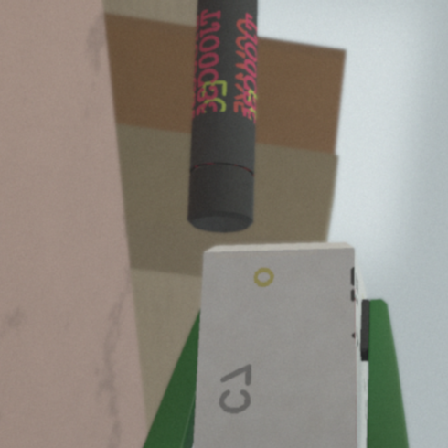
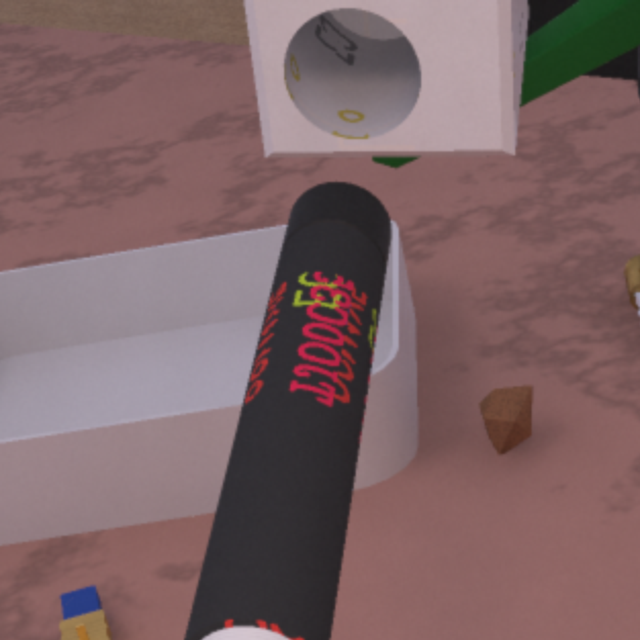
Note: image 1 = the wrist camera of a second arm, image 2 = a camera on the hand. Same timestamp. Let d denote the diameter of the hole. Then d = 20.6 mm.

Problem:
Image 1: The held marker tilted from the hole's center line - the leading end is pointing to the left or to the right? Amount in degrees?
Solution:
1° right

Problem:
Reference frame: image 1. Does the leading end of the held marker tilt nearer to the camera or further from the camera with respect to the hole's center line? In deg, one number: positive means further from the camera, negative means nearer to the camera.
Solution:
1

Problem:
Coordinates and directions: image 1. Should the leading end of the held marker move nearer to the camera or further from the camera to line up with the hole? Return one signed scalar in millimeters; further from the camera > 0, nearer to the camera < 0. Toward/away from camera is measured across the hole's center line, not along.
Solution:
-5.5

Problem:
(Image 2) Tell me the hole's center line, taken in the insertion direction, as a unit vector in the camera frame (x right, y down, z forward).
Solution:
[0.07, -0.65, 0.75]

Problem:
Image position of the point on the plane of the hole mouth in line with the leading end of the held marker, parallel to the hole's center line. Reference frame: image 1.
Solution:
[218, 275]

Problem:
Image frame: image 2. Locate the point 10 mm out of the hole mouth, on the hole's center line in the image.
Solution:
[344, 105]

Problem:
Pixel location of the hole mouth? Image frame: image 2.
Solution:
[352, 75]

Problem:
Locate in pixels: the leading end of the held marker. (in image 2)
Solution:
[341, 224]

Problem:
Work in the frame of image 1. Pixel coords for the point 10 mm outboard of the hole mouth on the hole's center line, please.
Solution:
[293, 230]

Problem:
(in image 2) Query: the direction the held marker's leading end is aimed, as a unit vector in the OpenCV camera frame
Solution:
[0.04, -0.66, 0.75]

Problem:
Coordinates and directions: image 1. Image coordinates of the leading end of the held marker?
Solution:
[220, 224]

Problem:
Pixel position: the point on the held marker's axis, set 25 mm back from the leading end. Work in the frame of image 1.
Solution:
[223, 129]

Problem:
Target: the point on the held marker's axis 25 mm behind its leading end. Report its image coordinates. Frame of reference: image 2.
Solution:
[322, 316]

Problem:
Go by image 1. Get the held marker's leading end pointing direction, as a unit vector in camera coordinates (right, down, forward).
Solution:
[0.04, 0.96, -0.27]

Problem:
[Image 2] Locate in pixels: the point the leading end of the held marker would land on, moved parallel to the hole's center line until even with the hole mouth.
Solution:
[351, 184]

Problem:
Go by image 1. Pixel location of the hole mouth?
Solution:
[292, 271]

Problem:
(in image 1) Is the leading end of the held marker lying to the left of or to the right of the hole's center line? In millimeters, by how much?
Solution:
17.1 mm left

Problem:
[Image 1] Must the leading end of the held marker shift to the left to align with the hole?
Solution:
no

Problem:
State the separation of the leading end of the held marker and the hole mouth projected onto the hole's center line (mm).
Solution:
12.6

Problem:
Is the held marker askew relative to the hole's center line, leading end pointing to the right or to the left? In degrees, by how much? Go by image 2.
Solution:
1° left

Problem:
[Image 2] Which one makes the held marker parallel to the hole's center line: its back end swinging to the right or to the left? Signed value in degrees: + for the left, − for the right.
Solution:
1
